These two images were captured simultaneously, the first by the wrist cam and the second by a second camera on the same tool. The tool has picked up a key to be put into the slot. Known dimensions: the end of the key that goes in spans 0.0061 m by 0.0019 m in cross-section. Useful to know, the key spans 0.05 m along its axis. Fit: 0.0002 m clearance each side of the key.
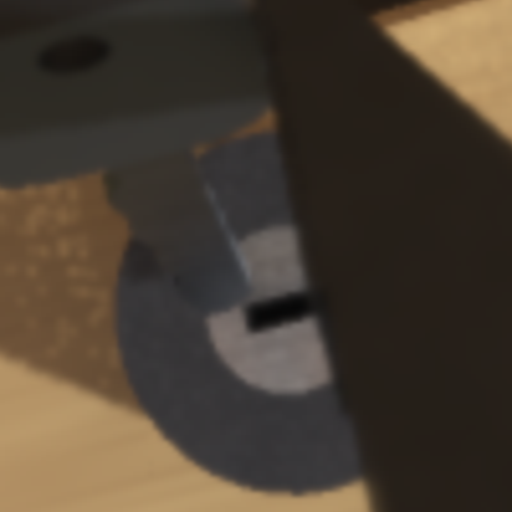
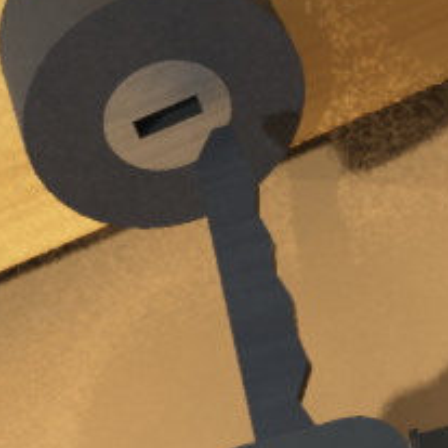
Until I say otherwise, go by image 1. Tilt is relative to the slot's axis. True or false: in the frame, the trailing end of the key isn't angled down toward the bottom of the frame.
True

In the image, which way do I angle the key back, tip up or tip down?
Tip up

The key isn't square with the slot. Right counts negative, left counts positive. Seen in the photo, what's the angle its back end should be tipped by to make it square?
5°

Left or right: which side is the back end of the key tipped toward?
Right

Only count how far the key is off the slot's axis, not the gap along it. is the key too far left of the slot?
yes

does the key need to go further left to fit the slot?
no

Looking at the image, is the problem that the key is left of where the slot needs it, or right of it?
It's left of it.
